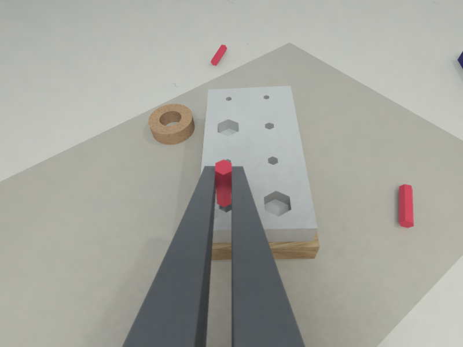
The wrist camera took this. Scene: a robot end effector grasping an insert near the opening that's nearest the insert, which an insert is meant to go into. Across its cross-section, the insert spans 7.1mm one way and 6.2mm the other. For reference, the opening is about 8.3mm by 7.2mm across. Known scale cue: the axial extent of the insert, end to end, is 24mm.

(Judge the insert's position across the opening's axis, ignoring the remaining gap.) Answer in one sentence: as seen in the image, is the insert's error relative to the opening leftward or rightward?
Its error is leftward.

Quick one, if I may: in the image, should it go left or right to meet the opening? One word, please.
right

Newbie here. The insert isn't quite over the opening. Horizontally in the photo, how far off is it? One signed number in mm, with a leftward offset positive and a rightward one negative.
+0.8 mm

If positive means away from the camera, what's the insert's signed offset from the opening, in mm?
-4.0 mm

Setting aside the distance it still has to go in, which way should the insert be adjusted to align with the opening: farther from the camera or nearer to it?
Farther

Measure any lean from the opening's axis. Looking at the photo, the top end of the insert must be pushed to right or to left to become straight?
left
